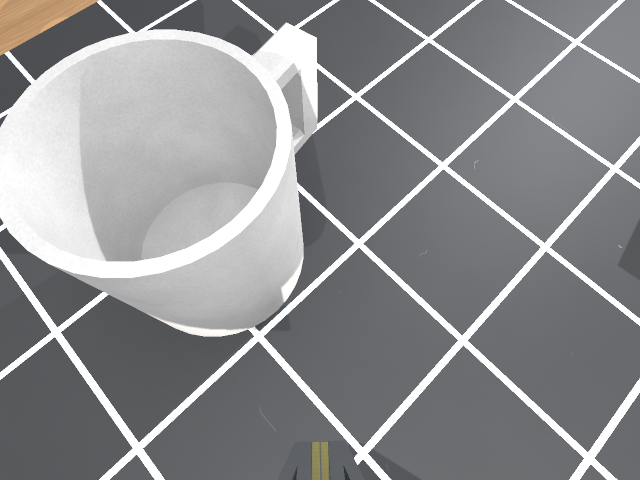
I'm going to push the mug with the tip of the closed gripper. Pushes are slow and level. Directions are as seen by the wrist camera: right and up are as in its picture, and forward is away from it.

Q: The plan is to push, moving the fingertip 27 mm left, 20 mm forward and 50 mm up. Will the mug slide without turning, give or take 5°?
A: Yes

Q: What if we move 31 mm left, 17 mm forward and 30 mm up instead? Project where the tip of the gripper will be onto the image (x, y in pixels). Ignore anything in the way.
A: (219, 323)

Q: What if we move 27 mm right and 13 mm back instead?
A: (435, 478)
